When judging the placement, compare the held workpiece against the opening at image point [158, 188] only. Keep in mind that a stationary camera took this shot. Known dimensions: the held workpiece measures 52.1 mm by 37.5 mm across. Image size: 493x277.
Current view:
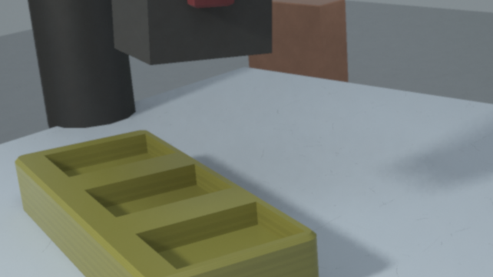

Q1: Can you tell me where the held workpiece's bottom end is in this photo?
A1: (193, 50)
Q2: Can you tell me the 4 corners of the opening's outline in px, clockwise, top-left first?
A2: (84, 190), (194, 163), (233, 187), (115, 217)
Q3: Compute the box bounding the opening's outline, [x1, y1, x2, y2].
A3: [84, 163, 233, 217]
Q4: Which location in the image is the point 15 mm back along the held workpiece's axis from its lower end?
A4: (191, 13)
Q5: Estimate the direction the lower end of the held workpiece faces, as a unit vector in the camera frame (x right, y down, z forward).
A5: [-0.02, 0.94, 0.35]
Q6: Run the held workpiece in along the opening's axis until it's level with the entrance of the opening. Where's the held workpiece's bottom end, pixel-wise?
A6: (208, 206)
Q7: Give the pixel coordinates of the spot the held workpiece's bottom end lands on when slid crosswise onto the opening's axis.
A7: (139, 40)
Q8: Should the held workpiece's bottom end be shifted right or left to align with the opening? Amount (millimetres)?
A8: left, 21 mm
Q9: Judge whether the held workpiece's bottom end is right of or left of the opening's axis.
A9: right
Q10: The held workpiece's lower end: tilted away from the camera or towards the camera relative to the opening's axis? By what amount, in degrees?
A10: towards, 0.9°
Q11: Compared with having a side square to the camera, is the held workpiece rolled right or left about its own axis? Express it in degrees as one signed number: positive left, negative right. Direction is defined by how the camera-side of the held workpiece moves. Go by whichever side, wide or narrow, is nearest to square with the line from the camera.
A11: -24.4
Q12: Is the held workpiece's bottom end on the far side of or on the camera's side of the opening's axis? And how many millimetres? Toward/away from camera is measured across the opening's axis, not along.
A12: camera's side, 29 mm
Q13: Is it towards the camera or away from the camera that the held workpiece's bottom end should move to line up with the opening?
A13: away
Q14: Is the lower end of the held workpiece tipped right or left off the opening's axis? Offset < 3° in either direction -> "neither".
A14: left
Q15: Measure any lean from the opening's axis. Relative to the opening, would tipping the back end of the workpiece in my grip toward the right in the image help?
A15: No
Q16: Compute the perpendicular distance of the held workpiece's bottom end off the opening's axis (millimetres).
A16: 36 mm
